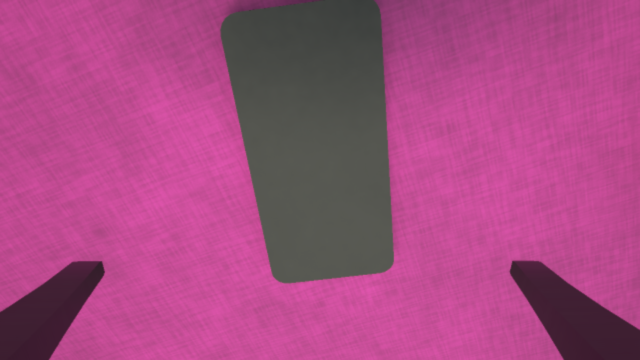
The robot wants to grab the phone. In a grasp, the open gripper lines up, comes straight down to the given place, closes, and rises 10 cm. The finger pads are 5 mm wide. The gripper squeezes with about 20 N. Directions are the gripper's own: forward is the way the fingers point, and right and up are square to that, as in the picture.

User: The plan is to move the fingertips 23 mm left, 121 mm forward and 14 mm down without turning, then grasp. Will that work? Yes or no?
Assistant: No

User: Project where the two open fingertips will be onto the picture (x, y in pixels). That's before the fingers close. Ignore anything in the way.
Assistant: [171, 152] and [365, 153]

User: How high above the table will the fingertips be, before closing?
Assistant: 3 mm
